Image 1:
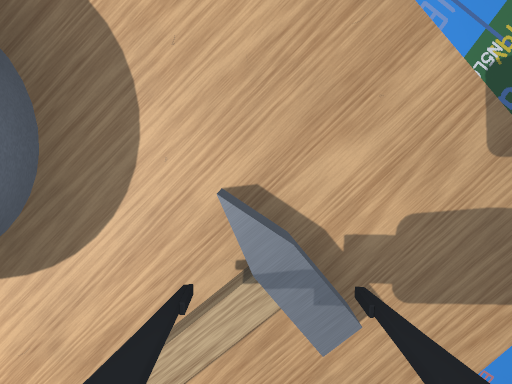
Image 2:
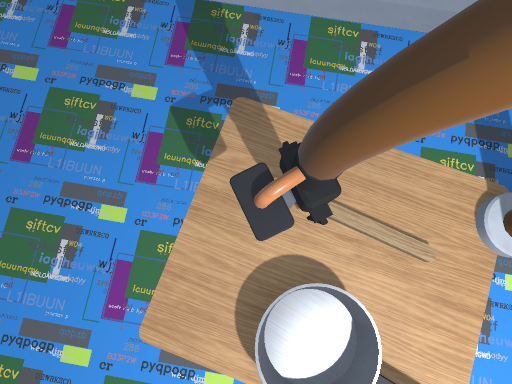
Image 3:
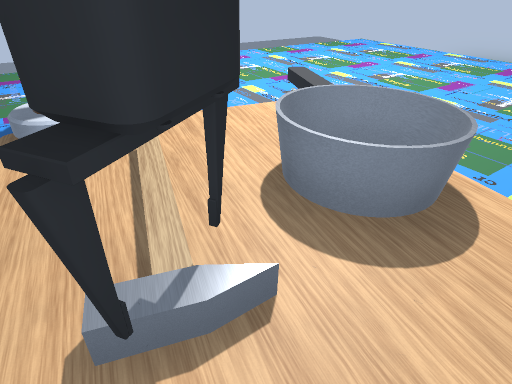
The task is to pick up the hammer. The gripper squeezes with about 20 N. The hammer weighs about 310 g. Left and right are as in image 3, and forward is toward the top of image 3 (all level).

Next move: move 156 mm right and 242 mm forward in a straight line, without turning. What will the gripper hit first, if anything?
The pan
